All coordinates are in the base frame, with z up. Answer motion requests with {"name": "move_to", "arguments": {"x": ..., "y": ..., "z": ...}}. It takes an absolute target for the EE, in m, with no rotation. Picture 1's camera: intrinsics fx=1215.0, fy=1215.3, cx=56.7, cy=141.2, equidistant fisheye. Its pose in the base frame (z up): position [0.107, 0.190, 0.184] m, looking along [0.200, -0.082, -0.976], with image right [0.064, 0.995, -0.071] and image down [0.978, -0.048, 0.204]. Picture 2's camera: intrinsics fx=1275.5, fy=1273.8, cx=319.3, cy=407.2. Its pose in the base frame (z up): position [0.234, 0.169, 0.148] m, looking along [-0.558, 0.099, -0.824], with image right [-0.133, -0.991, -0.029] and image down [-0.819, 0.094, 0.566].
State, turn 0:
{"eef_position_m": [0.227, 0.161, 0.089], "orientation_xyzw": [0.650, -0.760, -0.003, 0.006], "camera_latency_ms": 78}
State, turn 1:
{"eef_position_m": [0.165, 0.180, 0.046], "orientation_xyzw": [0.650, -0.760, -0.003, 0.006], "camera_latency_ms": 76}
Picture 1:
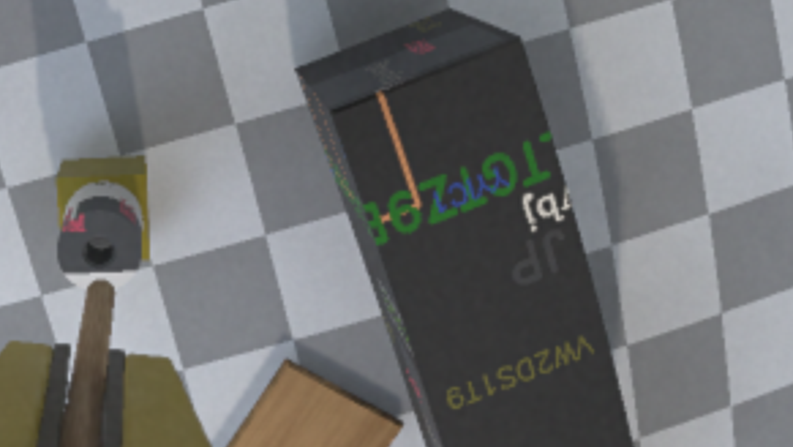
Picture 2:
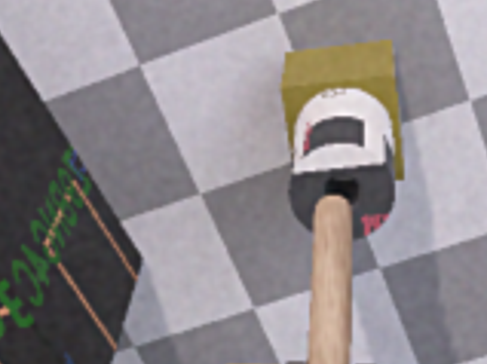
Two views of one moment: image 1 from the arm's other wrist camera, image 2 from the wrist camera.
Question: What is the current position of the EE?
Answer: [0.165, 0.180, 0.046]
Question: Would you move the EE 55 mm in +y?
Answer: {"name": "move_to", "arguments": {"x": 0.165, "y": 0.235, "z": 0.046}}
